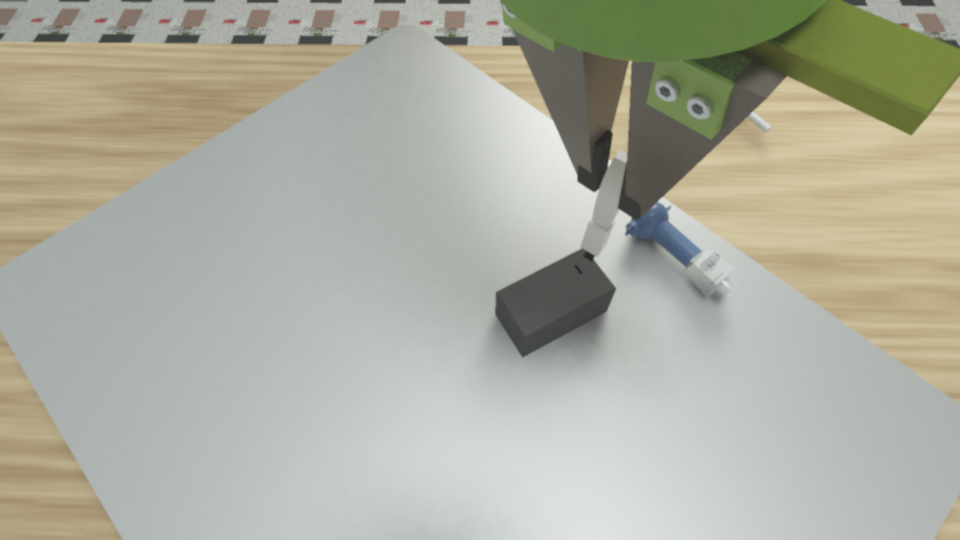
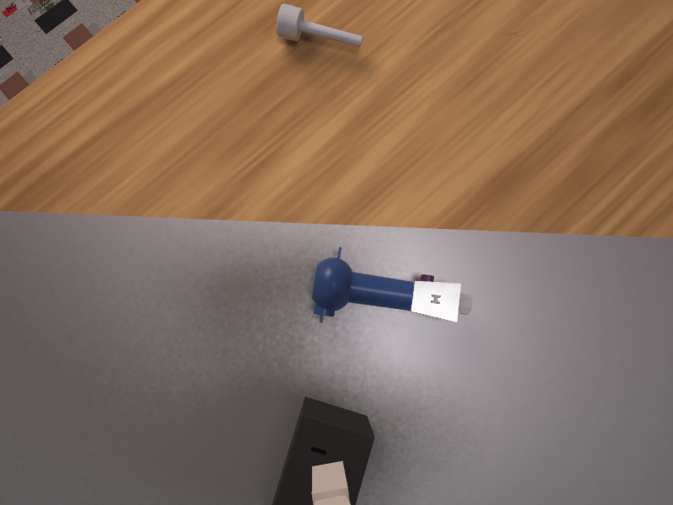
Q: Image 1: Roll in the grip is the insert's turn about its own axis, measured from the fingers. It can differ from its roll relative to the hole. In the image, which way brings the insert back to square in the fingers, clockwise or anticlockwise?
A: clockwise

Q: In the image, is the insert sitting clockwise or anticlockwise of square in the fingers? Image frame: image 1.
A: anticlockwise

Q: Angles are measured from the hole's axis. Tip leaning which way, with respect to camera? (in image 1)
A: Toward the camera.

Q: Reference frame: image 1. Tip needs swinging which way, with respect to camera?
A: Away from the camera.

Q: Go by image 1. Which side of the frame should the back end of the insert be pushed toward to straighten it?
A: Left

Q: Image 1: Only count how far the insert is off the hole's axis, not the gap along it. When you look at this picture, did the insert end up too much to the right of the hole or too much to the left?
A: right

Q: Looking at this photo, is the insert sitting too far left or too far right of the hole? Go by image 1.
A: It's sitting too far right.

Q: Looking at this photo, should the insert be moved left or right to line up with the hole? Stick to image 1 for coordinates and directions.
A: It should be moved left.

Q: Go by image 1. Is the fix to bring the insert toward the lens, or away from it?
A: Away from the lens, 1 mm.

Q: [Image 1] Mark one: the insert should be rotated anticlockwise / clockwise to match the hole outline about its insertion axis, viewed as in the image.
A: clockwise
